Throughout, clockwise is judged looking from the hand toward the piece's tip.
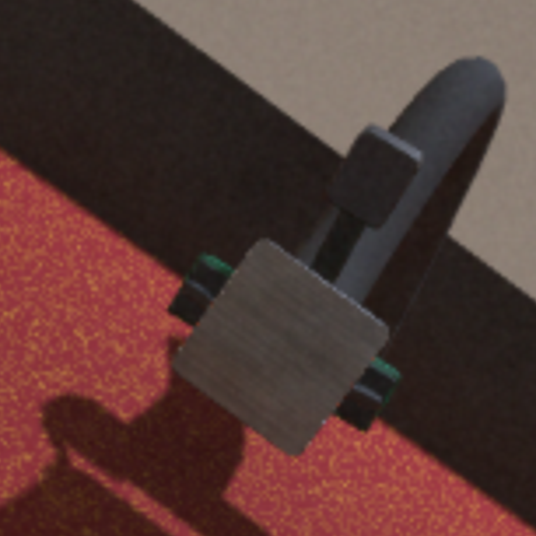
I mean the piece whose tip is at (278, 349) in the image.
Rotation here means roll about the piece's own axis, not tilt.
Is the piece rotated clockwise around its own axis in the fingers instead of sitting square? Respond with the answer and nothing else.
no
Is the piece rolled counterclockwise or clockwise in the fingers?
counterclockwise
